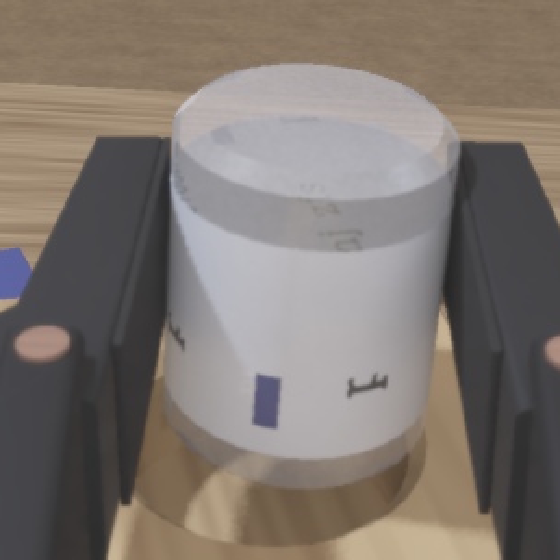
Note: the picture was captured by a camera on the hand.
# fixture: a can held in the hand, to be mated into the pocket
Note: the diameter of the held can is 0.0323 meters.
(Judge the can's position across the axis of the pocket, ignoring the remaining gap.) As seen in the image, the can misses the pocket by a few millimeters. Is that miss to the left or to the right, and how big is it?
To the right, 3.3 mm
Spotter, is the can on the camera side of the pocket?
No
